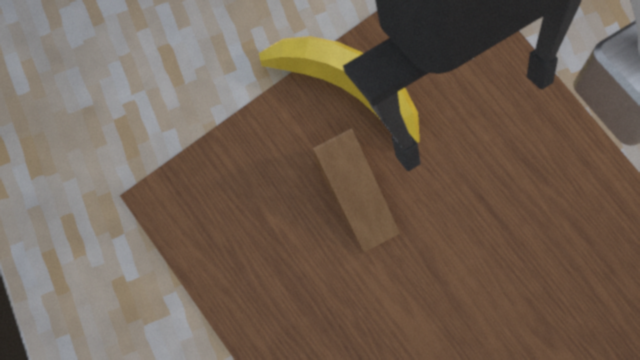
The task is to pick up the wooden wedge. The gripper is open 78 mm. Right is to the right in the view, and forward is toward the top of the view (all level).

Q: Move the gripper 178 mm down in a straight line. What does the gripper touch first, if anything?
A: The wooden wedge
